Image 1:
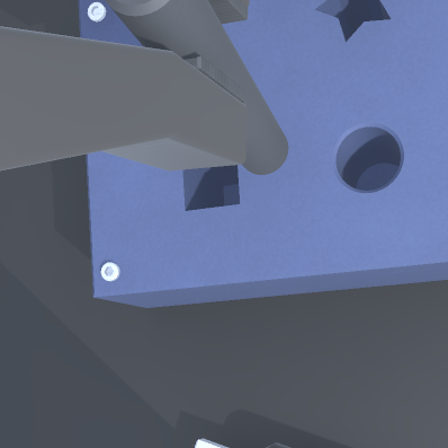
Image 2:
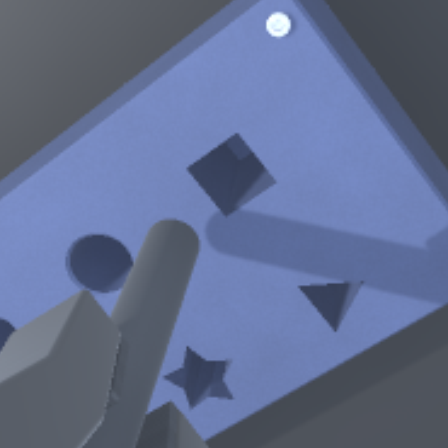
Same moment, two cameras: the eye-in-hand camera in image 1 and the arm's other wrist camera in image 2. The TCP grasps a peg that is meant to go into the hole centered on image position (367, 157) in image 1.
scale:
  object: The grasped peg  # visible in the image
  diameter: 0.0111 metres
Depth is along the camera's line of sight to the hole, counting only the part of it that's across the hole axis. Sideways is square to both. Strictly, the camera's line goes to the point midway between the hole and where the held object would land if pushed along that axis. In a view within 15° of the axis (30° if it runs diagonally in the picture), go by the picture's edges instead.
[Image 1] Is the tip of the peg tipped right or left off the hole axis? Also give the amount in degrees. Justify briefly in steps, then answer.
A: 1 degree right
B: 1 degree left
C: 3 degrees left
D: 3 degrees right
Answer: Tip at [264, 150]
50 mm back along its center line: [201, 60]
If it were straight, that would be at [186, 67]
The difference has a component of 14.5 px right
At about 6.05 px/mm, that's 14.5 / 6.05 = 2.4 mm
Its back end leans asin(2.4 / 50) = 3° that way, so its tip points left
So: C
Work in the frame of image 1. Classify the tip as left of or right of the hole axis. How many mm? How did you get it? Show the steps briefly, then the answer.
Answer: Tip at [264, 150], hole at [367, 157]
Gap along the axis ≈ 9.2 mm
Pushed straight in, it lands at [273, 161]
Its miss has a component of 93.8 px left
Scale that way ≈ 4.42 px/mm
Offset = 93.8 / 4.42 = 21.2 mm
So: Left, 21.2 mm
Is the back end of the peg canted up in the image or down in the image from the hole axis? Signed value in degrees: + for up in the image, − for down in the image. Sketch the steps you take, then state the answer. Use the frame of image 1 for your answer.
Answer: Tip at [264, 150]
50 mm back along its center line: [201, 60]
If it were straight, that would be at [186, 67]
The difference has a component of 6.0 px up in the image
At about 6.24 px/mm, that's 6.0 / 6.24 = 1.0 mm
Its back end leans asin(1.0 / 50) = 1° that way, so its tip points down in the image
So: 1
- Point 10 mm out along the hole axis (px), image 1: [361, 145]
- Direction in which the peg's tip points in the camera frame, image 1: [0.23, 0.08, 0.97]
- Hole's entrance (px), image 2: [100, 265]
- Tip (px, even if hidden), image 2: [173, 241]
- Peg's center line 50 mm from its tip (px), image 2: [113, 397]
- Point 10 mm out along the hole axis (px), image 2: [89, 287]
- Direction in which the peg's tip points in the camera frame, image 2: [0.15, -0.45, 0.88]
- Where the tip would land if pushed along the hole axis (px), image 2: [180, 222]
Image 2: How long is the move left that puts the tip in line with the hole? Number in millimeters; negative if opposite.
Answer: 12.0
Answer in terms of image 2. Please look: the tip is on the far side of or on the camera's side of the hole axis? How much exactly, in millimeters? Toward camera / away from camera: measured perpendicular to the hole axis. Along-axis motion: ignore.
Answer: Camera's side, 17.5 mm
